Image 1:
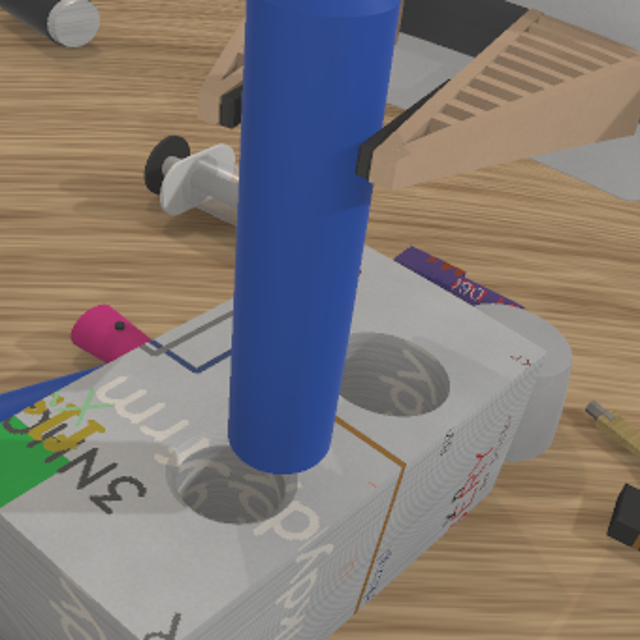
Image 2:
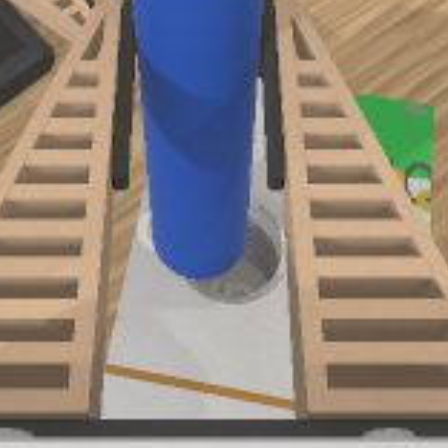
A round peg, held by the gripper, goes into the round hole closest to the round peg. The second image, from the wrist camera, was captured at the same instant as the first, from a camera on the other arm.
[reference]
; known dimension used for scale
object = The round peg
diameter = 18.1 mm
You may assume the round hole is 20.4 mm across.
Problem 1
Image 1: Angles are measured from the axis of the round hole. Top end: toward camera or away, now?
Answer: toward
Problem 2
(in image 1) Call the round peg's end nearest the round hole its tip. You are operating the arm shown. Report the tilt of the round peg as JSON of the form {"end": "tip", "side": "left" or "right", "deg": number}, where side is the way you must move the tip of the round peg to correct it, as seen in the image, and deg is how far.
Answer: {"end": "tip", "side": "left", "deg": 3}
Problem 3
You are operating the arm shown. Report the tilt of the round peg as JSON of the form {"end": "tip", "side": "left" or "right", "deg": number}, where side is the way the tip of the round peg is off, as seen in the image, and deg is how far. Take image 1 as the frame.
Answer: {"end": "tip", "side": "right", "deg": 3}
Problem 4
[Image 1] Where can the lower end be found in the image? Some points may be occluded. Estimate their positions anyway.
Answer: (279, 439)
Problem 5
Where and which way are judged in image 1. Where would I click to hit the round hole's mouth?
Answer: (231, 475)
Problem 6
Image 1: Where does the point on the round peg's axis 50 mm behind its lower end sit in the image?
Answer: (303, 203)
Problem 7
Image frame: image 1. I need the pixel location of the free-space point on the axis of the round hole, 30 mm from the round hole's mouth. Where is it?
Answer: (250, 344)
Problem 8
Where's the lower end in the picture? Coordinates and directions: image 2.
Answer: (199, 236)
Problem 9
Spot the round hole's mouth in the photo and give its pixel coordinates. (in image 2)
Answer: (232, 241)
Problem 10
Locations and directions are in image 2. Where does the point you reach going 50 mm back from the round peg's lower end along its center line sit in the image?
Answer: (198, 83)
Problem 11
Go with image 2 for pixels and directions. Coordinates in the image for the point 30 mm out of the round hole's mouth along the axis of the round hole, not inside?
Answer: (237, 183)
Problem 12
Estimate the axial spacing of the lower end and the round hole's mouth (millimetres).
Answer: 10.9 mm
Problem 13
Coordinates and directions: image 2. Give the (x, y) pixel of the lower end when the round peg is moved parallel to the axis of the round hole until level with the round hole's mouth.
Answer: (199, 255)
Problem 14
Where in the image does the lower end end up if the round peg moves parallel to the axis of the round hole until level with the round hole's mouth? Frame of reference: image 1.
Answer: (270, 483)
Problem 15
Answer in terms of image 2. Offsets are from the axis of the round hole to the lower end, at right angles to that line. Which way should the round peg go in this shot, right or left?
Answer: It should go right.
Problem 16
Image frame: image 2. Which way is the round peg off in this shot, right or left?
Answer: It's off to the left.
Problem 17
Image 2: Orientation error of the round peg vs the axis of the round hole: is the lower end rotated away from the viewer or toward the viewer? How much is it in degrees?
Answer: Toward, 7 deg
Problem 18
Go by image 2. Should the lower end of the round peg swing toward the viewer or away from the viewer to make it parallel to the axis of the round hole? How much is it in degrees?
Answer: Away, 7 deg
